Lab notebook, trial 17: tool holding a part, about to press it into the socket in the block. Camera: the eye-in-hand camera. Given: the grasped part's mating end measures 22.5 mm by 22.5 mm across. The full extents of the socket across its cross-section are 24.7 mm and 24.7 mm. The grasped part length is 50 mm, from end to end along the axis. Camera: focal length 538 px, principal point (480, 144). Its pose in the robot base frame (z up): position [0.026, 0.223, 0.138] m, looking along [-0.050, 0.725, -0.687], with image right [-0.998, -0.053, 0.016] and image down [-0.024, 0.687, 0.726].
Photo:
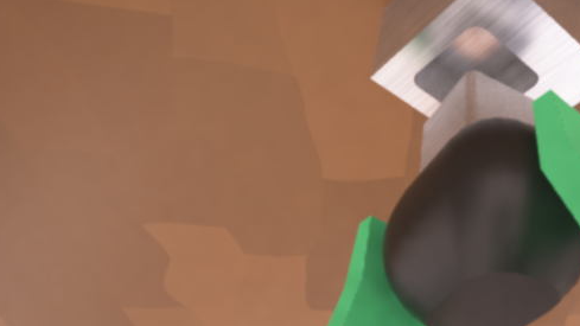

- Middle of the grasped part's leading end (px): (483, 116)
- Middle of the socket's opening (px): (476, 79)
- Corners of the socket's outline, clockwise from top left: (408, 80), (476, 21), (544, 79), (476, 128)
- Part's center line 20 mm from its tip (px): (486, 180)
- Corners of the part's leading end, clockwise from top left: (470, 67), (546, 105), (495, 157), (423, 126)
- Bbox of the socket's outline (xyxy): [408, 21, 544, 128]
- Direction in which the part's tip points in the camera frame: [-0.02, -0.72, 0.69]
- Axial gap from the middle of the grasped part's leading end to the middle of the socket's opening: 0.0126 m
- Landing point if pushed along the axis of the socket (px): (482, 82)
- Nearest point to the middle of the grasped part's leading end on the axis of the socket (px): (477, 113)
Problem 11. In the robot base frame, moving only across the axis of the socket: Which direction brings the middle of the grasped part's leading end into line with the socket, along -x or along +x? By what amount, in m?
0.0017 m +x
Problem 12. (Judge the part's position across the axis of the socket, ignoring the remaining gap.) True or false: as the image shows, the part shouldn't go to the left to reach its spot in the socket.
False
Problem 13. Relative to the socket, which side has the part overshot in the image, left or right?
Right
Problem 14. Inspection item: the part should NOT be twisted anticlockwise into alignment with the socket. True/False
True
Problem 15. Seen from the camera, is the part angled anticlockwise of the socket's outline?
Yes
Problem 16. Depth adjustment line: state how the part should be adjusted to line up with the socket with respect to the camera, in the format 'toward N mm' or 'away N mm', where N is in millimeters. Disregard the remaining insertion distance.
toward 0.8 mm
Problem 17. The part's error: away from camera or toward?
Away from the camera.
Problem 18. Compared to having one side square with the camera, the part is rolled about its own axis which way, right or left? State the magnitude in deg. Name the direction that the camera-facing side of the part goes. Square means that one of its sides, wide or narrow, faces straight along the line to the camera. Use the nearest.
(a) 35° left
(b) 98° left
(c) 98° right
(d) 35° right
d
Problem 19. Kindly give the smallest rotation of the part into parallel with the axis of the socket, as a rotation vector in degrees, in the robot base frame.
[0, 0, 0]
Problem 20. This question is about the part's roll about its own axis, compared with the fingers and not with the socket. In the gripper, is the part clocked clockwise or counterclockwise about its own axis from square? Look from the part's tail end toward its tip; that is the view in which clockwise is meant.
Counterclockwise
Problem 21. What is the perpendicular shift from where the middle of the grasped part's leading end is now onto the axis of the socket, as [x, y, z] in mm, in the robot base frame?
[1.7, -0.7, 0.0]
